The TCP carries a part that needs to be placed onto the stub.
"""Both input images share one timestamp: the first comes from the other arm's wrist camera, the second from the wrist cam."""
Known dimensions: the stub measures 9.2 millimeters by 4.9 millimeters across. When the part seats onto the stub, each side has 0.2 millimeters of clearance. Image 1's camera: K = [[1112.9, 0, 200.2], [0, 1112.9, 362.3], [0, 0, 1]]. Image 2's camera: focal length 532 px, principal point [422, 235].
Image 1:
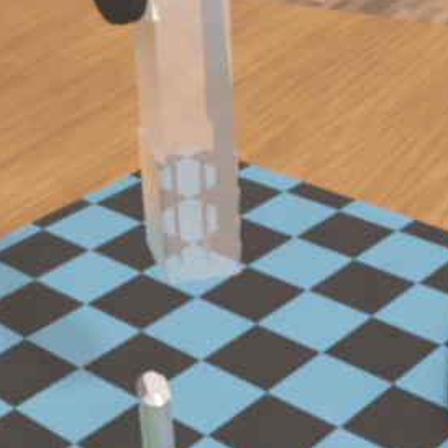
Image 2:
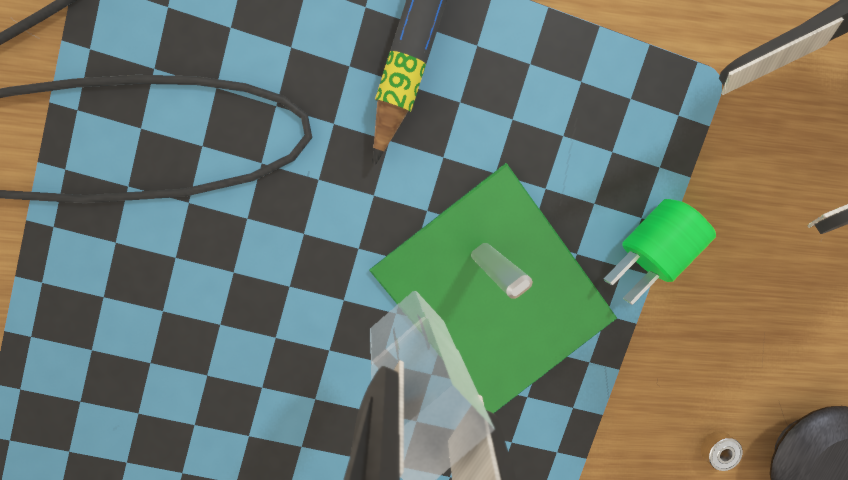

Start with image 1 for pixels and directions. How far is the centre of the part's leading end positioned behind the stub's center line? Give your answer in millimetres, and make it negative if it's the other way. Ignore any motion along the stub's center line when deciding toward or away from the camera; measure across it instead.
36
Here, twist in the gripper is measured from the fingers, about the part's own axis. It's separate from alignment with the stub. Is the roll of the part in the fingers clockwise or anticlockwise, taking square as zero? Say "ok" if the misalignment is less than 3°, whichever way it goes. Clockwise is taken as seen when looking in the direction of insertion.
Clockwise
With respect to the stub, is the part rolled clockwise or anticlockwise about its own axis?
Anticlockwise
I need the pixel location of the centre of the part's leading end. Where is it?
[192, 257]
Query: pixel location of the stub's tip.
[152, 383]
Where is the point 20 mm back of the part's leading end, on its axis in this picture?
[187, 162]
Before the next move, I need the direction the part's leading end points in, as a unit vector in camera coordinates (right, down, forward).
[0.05, 0.82, 0.57]
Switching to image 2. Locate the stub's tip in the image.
[520, 288]
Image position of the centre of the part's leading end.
[407, 326]
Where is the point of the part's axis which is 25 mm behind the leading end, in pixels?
[415, 359]
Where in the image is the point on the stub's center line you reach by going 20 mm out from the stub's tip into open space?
[542, 307]
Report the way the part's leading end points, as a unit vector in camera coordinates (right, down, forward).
[-0.11, -0.18, 0.98]
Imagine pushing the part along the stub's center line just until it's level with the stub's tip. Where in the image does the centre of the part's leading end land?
[406, 322]
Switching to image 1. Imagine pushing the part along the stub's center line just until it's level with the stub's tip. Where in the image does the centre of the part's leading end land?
[193, 271]
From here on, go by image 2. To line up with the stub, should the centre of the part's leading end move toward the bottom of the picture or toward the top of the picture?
Up
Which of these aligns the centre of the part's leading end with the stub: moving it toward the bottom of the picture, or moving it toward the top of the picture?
Up
